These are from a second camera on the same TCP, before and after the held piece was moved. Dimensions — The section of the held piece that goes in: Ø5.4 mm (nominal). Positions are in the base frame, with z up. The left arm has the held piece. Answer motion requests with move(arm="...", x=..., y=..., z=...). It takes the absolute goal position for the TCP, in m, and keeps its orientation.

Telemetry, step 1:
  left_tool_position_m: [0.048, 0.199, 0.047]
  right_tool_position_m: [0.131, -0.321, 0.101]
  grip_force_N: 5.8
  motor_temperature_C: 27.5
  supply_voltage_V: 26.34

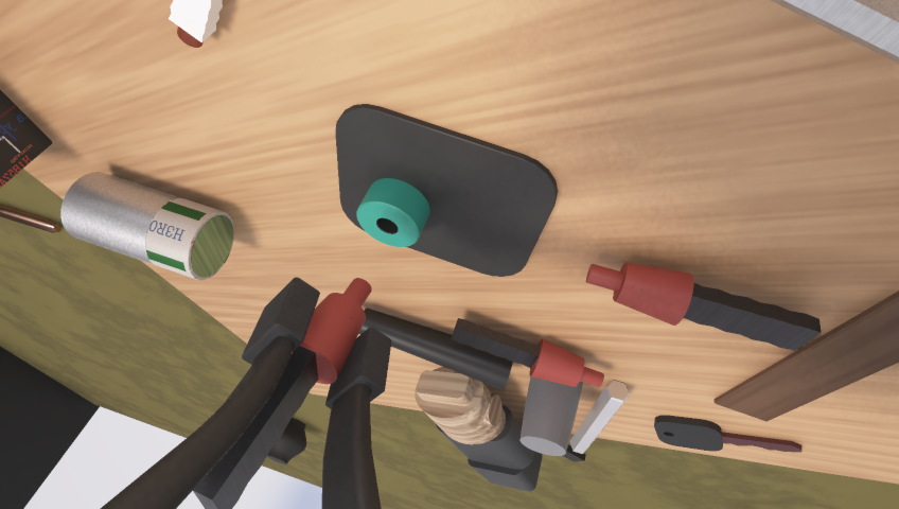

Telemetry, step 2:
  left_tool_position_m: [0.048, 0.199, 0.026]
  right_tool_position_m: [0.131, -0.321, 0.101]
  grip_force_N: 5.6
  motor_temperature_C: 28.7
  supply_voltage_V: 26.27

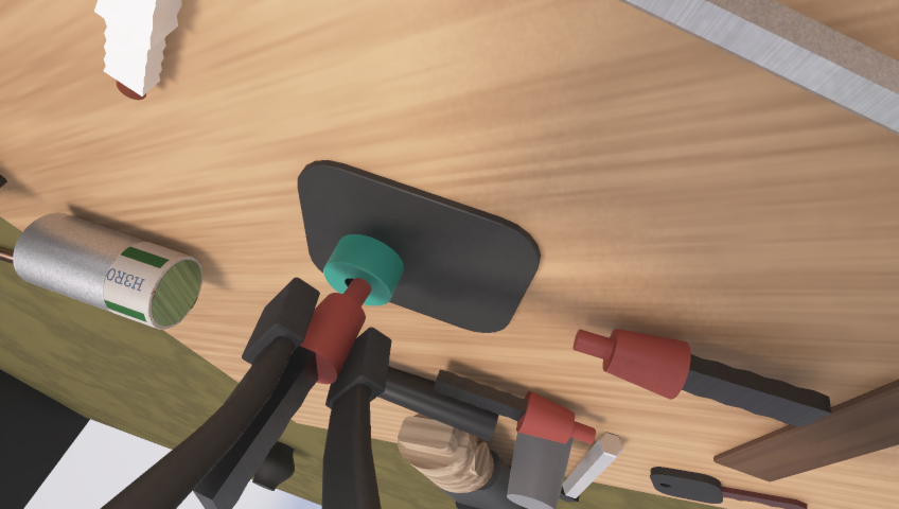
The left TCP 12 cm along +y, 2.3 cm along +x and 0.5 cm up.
move(arm="left", x=0.071, y=0.319, z=0.031)
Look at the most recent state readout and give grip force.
5.6 N
